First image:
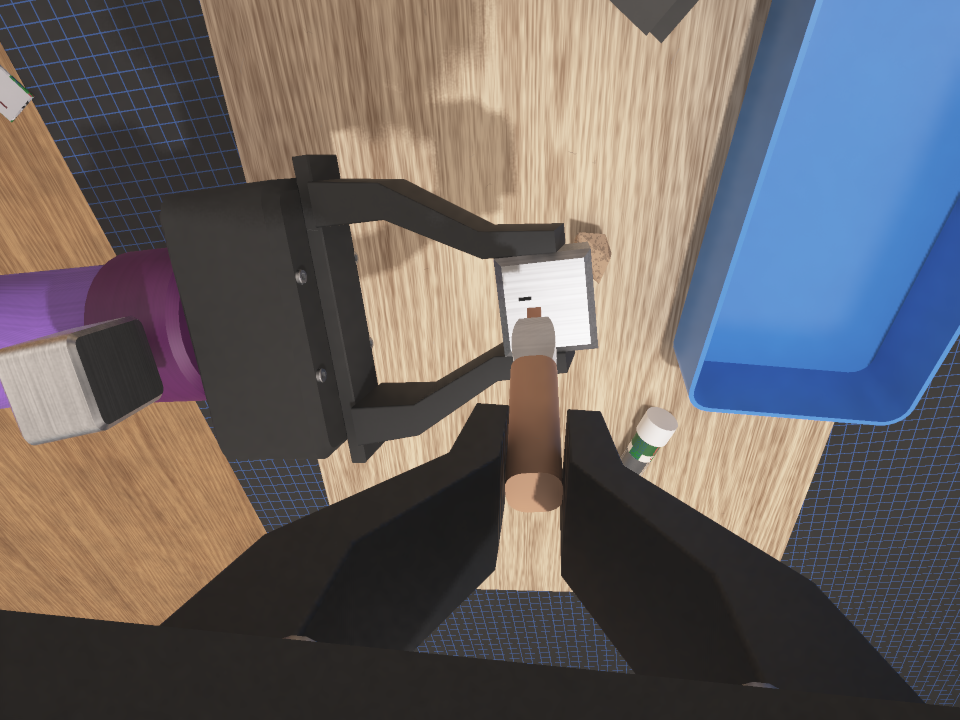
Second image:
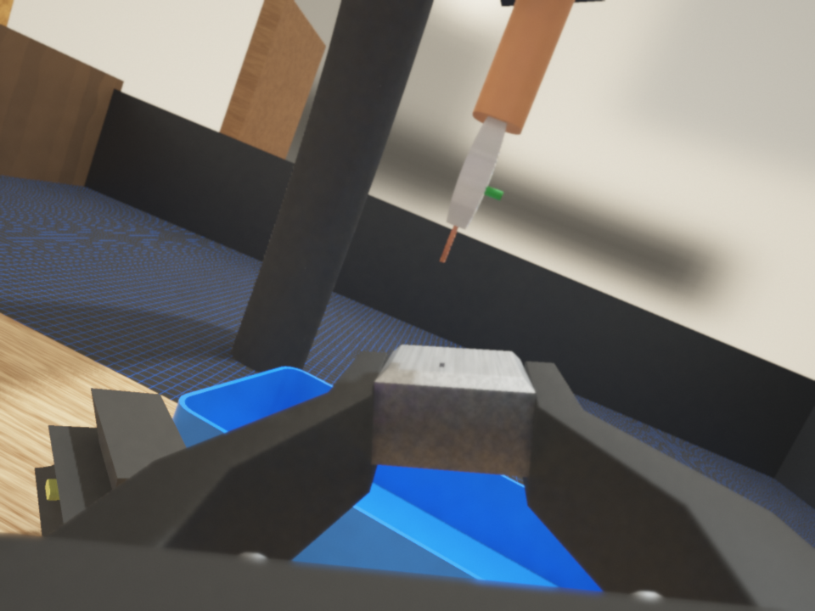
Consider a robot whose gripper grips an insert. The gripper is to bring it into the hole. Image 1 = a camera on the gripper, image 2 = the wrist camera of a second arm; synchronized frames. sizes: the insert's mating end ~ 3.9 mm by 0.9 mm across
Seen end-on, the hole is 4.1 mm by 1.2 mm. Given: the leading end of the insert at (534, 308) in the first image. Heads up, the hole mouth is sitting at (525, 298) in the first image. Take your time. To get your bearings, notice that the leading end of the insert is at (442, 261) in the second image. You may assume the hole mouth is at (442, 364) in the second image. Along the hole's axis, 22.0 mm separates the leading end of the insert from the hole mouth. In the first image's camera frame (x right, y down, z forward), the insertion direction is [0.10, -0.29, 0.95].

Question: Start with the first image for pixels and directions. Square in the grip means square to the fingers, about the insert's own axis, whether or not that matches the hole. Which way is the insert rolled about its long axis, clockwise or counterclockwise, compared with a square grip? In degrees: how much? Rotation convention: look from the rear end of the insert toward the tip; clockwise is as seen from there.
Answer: 7 degrees counterclockwise
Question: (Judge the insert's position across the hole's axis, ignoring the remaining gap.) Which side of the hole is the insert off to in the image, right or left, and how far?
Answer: Right, 3.4 mm
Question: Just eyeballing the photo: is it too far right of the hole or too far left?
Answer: It's too far right.
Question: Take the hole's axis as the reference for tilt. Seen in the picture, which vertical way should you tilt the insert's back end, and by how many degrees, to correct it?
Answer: Up, 19°
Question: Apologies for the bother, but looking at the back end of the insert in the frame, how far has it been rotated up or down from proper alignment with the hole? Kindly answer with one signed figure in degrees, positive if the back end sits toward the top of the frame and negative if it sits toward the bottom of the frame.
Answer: -19°
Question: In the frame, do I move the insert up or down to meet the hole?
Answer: down
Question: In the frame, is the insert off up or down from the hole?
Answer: up
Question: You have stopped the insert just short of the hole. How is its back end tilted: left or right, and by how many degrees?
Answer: Right, 2°
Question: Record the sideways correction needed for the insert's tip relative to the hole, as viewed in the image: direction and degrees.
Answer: Right, 2°
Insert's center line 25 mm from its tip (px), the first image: (534, 360)
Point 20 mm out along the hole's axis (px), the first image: (522, 312)
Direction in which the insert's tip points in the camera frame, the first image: [0.06, -0.58, 0.81]
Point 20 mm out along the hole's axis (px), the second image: (447, 271)
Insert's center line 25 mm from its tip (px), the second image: (486, 149)
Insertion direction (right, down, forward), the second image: [-0.04, 0.99, 0.13]
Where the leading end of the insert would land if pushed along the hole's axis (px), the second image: (437, 360)
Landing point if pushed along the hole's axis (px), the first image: (536, 293)
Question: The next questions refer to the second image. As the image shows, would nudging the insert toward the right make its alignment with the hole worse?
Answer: No
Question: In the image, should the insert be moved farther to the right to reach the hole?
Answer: Yes
